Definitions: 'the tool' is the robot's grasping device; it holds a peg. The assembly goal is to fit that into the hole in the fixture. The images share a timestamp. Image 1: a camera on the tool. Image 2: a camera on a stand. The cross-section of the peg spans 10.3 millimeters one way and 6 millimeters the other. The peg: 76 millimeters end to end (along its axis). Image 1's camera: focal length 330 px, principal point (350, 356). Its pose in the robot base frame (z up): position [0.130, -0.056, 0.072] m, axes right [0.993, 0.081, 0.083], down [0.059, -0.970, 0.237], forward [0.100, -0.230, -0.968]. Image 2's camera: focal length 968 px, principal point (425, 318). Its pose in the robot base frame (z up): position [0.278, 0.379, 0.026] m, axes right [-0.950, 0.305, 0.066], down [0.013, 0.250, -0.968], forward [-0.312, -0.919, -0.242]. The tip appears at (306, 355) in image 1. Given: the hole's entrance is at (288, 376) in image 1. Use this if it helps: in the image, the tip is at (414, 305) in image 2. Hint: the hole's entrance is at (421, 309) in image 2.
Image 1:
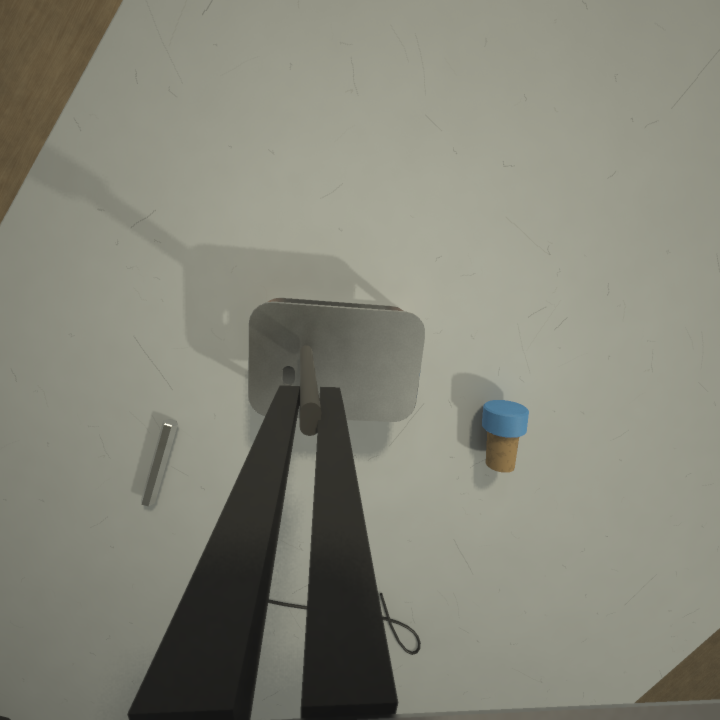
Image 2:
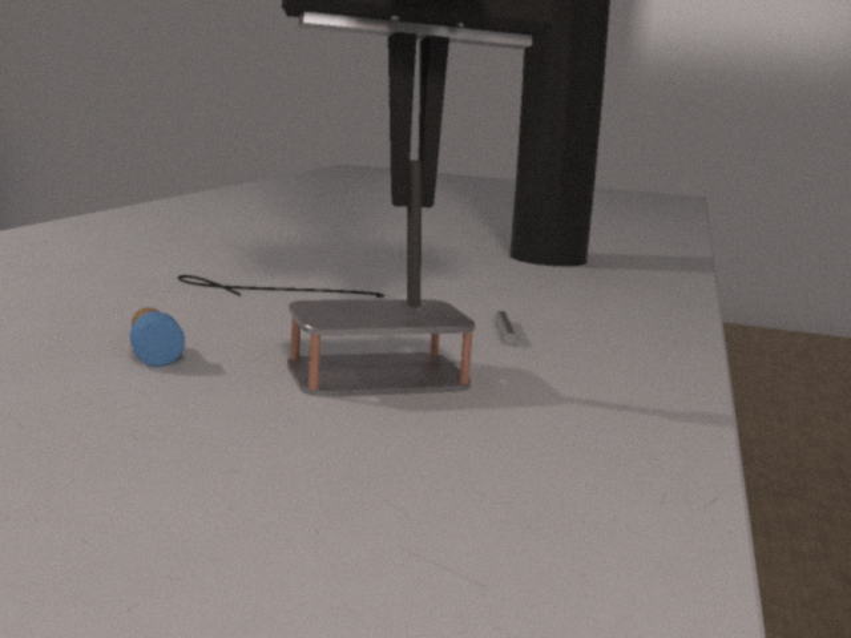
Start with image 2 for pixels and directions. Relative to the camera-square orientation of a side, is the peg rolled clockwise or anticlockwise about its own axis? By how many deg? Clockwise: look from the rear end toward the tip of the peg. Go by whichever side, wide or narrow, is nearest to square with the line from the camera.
Unclear from this view: somewhere between 8 degrees anticlockwise and 41 degrees anticlockwise. A closer look or another angle would help.
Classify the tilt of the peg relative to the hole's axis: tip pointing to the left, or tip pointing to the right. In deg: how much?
3 degrees right
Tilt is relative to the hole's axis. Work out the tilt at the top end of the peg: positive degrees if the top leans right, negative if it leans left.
-3°
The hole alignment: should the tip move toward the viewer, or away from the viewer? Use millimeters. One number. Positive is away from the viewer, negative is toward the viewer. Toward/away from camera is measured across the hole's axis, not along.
15
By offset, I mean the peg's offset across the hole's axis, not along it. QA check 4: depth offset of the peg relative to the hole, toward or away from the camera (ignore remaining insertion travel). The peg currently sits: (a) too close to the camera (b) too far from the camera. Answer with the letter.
a
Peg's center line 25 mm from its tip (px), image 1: (307, 369)
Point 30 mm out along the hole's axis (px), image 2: (425, 255)
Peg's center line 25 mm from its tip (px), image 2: (414, 258)
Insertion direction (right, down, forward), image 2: [-0.07, 0.97, 0.24]
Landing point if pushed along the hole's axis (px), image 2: (413, 315)
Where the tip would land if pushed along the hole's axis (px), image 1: (306, 352)
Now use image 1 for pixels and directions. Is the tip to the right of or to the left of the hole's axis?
Right
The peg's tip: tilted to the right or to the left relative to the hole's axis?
Left
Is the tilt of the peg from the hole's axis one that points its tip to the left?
Yes
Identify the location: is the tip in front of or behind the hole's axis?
In front
